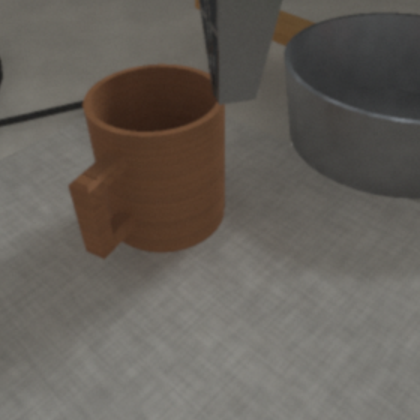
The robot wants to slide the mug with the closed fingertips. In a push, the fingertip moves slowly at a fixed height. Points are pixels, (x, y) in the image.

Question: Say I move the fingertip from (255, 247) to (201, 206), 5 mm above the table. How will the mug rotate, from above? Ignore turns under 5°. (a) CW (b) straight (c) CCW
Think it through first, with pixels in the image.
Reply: In the image, it goes mostly left.
The center of mass is at (155, 172). Projected to the push's height, it's at (159, 208).
The push's line passes above the center of mass.
Pushing left, above the center of mass, turns it counterclockwise.
Answer: c
